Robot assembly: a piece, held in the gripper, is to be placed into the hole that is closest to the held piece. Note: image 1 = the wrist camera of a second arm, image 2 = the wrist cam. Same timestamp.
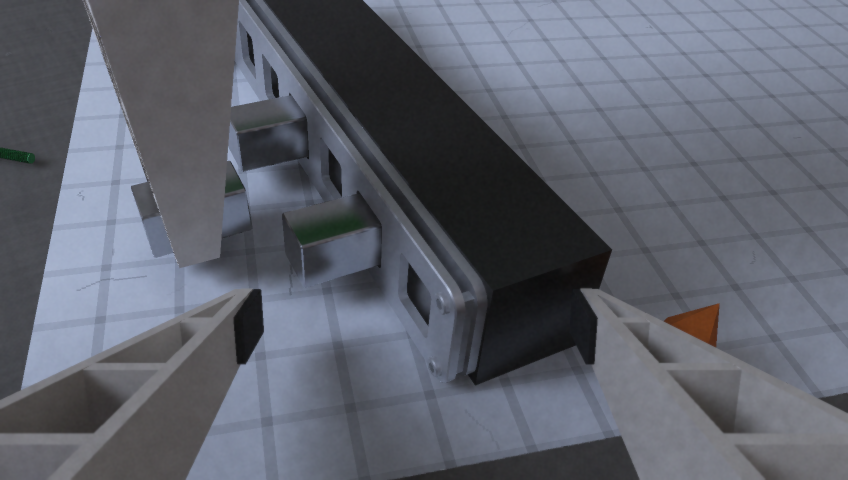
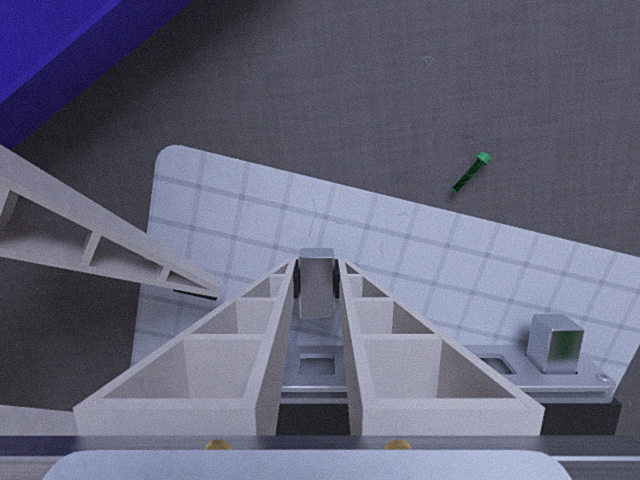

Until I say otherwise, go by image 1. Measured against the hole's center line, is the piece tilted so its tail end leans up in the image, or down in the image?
Down
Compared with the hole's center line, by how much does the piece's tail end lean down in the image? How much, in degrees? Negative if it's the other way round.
2
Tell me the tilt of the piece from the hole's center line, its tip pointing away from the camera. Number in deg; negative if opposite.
-1
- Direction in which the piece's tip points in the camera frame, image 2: [0.00, 0.97, 0.23]
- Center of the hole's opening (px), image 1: (330, 173)
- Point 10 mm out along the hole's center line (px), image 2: (316, 347)
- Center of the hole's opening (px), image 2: (316, 363)
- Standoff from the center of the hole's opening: 30.4 mm
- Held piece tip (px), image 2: (316, 311)
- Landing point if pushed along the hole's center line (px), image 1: (330, 173)
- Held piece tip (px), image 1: (241, 194)
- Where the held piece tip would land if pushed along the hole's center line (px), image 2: (317, 363)
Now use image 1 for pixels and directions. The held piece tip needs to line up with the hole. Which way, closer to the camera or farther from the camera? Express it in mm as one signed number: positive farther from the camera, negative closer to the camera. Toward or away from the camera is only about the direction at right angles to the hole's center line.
-0.2
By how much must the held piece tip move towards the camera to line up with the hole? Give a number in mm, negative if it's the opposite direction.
0.2
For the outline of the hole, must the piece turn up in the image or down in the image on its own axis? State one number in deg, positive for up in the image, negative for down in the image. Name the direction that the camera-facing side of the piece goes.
0
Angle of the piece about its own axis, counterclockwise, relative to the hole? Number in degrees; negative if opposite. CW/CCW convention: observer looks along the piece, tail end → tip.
0
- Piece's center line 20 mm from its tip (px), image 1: (178, 212)
